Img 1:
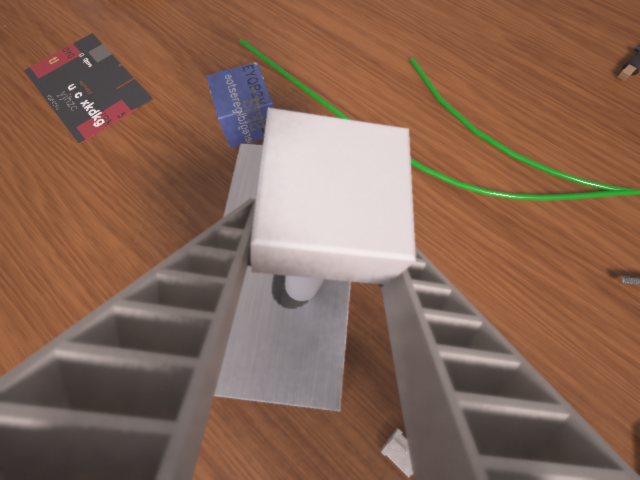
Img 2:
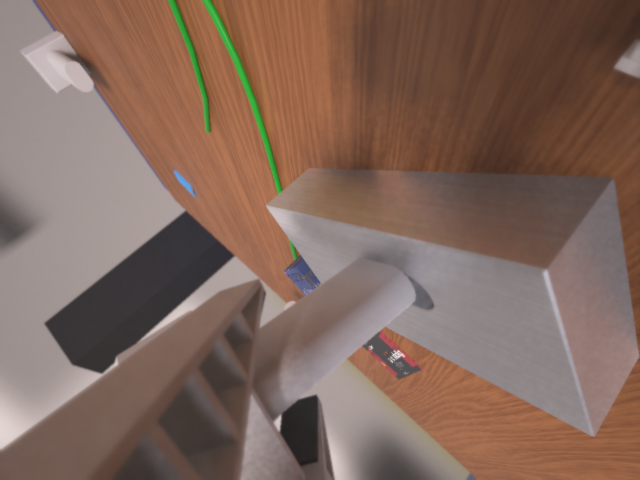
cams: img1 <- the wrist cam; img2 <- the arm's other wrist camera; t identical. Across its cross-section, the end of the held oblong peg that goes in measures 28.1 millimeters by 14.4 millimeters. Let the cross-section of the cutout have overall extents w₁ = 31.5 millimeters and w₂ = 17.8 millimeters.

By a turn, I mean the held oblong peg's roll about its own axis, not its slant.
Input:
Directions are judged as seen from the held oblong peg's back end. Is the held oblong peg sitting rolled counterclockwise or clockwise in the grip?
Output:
counterclockwise
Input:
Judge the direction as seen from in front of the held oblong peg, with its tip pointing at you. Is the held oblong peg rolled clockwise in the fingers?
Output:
yes
